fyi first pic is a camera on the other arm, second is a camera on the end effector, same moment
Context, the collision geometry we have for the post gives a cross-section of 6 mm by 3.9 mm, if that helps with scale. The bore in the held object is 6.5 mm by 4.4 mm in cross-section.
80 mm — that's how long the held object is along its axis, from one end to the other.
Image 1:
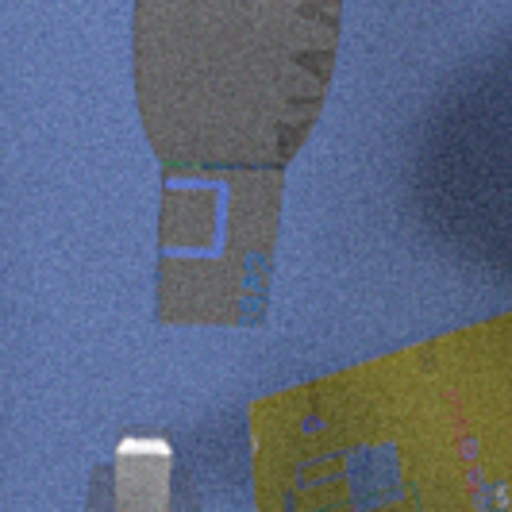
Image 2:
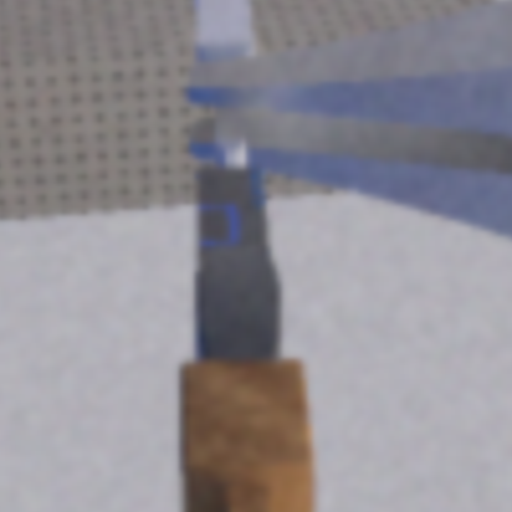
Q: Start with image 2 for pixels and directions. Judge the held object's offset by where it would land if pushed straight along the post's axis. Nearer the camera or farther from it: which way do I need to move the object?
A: Farther from it.
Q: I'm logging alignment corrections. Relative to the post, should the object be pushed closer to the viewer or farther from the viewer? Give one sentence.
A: It should be pushed farther from the viewer.
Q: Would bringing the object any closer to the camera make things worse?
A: Yes
